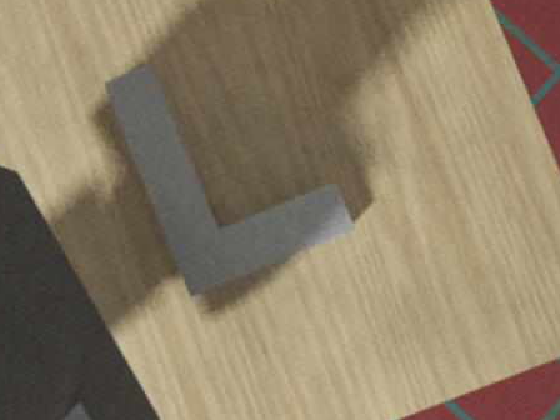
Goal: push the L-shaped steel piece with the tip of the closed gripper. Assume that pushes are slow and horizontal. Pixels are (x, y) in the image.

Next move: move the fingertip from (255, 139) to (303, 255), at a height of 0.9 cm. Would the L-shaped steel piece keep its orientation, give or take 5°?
No
